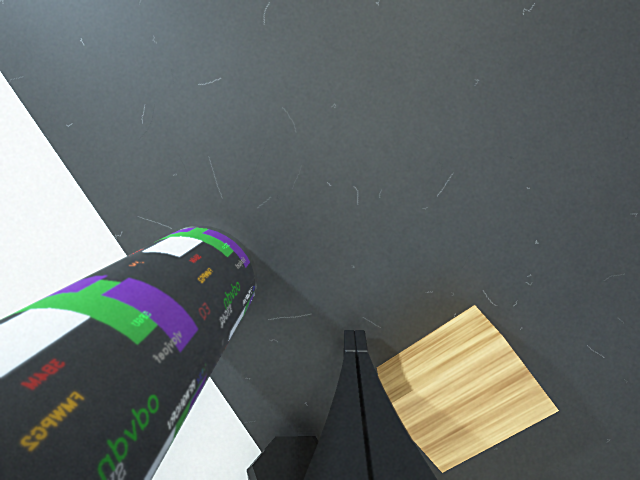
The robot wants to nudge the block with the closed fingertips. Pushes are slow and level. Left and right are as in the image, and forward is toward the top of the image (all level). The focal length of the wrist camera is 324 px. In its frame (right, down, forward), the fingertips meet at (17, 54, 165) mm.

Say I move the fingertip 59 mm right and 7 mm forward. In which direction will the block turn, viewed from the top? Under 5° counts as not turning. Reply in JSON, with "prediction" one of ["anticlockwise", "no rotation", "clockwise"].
{"prediction": "clockwise"}

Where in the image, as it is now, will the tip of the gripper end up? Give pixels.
(475, 337)

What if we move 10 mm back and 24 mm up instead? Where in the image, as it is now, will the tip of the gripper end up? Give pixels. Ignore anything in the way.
(356, 398)

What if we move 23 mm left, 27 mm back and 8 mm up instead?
(307, 400)
